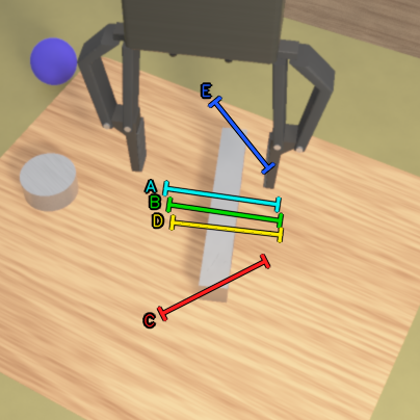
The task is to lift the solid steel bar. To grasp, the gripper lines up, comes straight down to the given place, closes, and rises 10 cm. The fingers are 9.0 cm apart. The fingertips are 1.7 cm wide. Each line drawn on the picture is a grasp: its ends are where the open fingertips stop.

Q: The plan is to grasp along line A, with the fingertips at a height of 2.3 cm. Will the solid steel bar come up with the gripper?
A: No.
